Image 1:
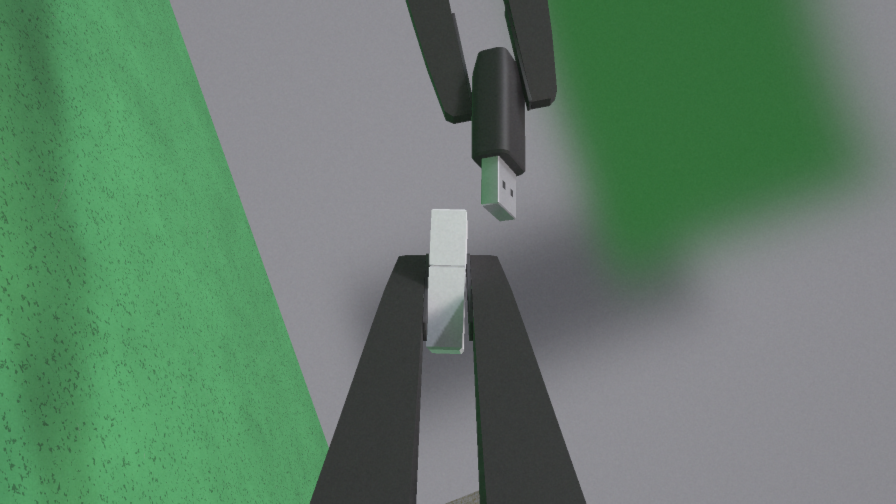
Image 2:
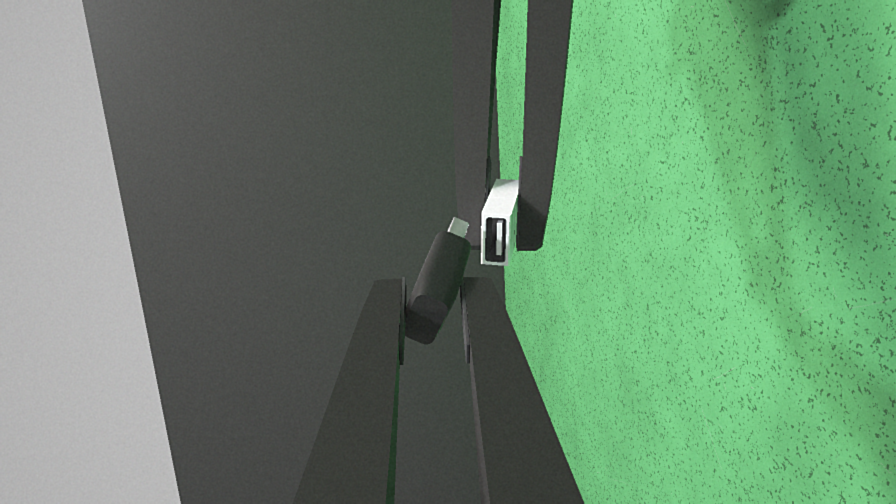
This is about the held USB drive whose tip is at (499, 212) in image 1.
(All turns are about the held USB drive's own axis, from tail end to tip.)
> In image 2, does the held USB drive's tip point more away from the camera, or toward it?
away
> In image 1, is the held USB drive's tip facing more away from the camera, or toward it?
toward
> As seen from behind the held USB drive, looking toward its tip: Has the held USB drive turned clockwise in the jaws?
yes
